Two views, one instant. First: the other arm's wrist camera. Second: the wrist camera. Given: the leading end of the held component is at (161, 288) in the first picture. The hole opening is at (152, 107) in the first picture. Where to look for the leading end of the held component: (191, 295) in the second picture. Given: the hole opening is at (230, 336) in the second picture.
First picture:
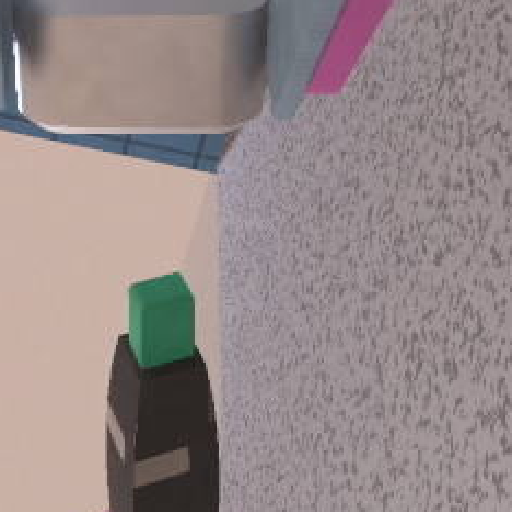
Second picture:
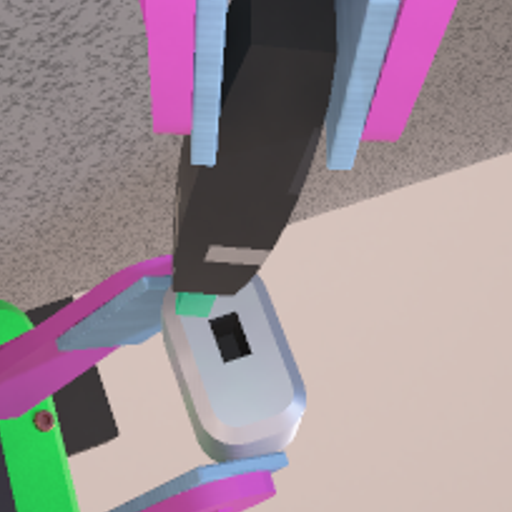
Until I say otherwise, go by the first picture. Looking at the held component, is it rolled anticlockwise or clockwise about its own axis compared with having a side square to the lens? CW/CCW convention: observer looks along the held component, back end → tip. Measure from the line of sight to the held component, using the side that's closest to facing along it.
clockwise

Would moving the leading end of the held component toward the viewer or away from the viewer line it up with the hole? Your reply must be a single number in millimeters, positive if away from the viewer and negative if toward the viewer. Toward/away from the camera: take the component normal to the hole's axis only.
+6

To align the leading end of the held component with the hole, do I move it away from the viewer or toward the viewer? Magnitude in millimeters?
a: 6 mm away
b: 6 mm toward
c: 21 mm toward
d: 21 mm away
a

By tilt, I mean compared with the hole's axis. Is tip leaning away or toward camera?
toward

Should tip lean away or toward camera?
away

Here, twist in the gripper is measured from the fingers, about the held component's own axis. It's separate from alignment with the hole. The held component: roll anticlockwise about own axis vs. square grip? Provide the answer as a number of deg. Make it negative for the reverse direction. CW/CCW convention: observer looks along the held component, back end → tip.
0

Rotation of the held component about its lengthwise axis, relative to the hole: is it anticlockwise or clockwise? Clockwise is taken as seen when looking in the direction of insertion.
clockwise
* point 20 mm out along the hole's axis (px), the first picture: (153, 242)
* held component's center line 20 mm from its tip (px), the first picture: (161, 394)
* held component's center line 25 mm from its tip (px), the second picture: (219, 217)
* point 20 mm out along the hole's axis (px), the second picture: (236, 293)
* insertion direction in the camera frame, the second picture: [-0.01, 0.48, 0.88]
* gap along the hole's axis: 22 mm
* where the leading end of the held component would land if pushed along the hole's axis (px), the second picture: (189, 343)
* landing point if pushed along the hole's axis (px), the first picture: (162, 134)

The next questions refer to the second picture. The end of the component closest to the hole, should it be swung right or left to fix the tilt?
It should be swung right.

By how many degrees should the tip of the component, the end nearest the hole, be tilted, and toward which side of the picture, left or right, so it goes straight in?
7° to the right
